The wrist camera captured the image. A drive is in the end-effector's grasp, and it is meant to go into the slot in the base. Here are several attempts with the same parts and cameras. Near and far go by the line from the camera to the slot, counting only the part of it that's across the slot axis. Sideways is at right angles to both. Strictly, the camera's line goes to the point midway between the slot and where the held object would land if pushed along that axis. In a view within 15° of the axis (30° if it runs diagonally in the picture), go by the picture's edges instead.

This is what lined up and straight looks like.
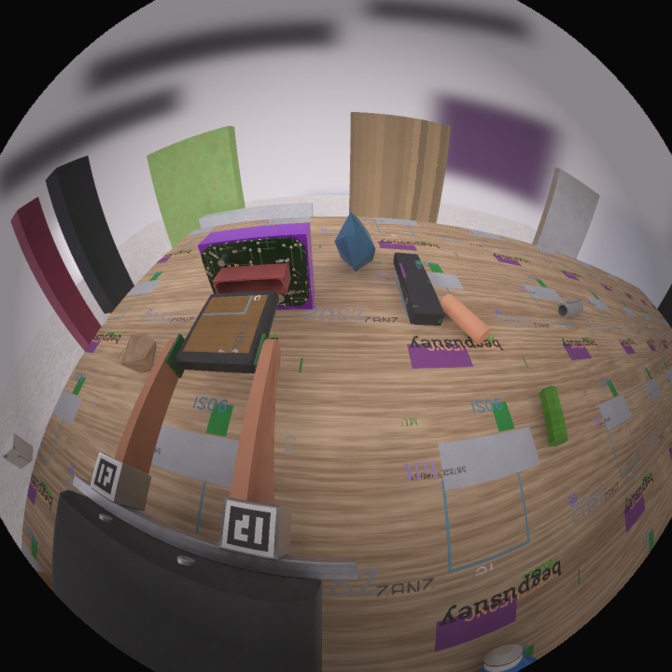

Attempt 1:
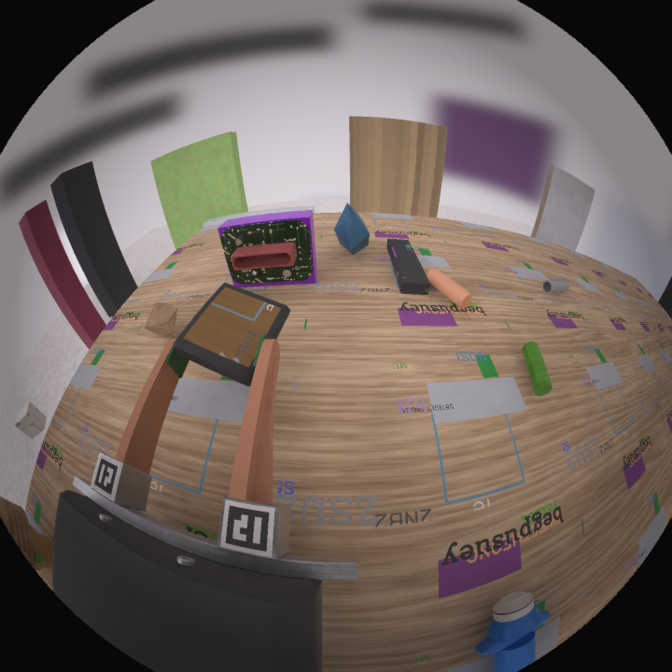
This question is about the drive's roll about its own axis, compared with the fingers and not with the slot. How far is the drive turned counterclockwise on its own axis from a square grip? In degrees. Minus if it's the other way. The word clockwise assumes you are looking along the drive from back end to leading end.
-19
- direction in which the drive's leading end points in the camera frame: [0.20, -0.70, 0.68]

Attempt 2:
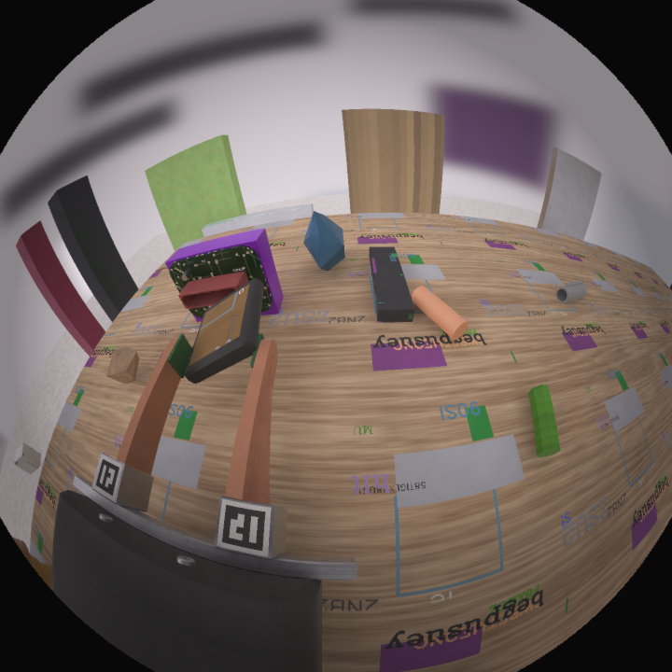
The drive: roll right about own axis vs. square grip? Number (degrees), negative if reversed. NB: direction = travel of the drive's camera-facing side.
-25
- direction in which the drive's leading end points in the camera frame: [-0.17, -0.70, 0.70]

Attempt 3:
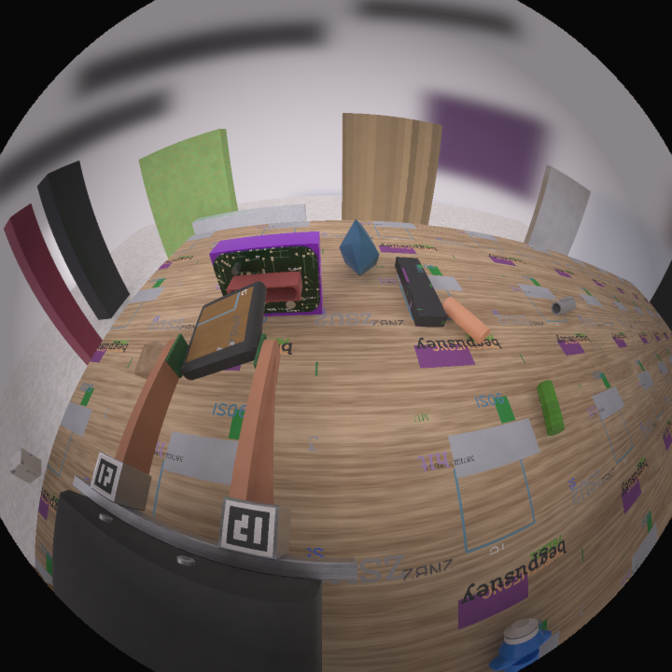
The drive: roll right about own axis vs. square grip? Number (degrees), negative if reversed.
-16
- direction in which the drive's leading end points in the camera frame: [-0.16, -0.72, 0.68]

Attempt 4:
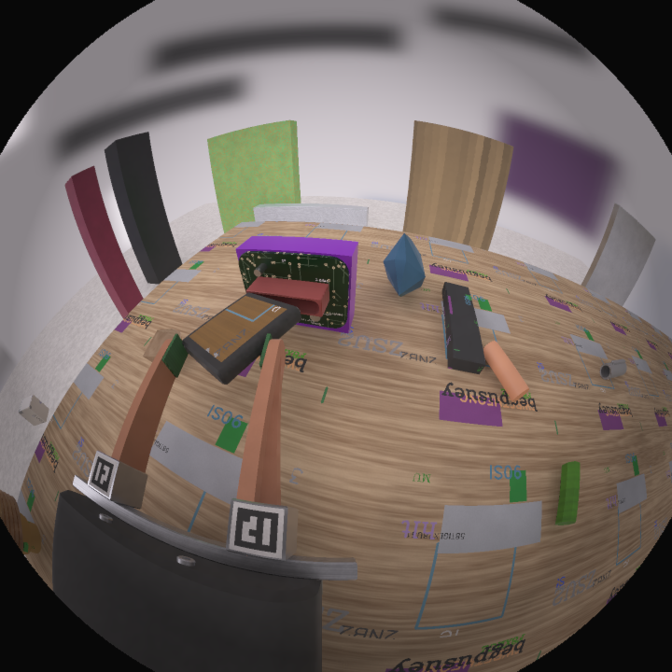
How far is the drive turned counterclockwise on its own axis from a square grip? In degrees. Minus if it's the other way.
8
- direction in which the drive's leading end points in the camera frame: [0.56, -0.58, 0.59]

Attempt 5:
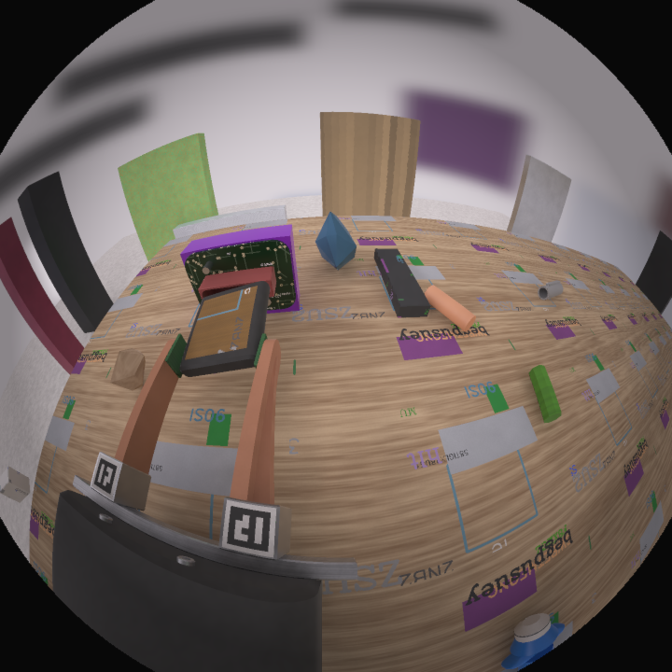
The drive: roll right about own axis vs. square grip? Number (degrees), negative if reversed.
-9
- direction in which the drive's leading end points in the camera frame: [-0.10, -0.78, 0.62]

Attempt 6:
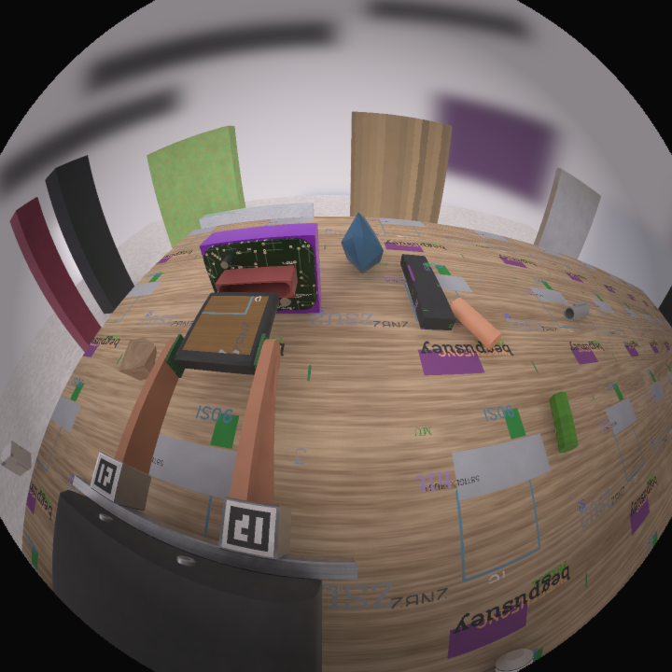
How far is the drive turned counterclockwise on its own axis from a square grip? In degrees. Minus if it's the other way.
-3
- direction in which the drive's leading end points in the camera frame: [0.01, -0.72, 0.69]

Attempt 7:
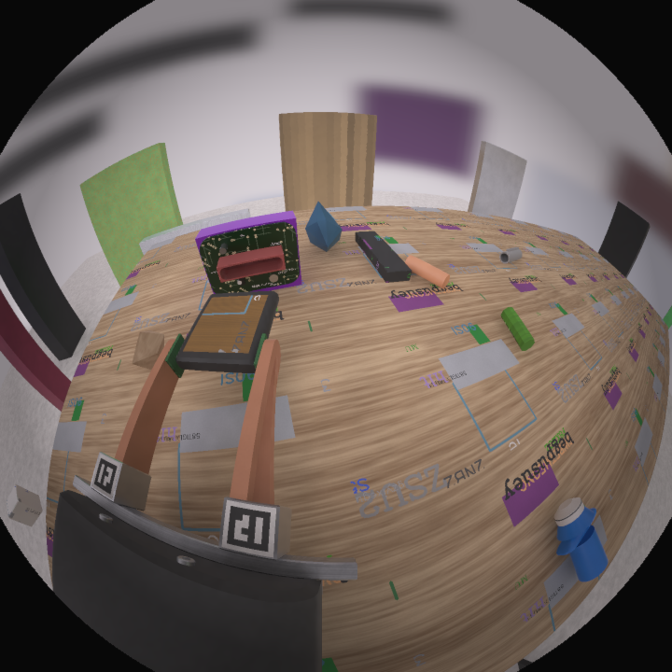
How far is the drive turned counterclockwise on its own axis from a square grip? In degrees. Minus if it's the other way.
0
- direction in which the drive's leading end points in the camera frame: [0.01, -0.72, 0.69]
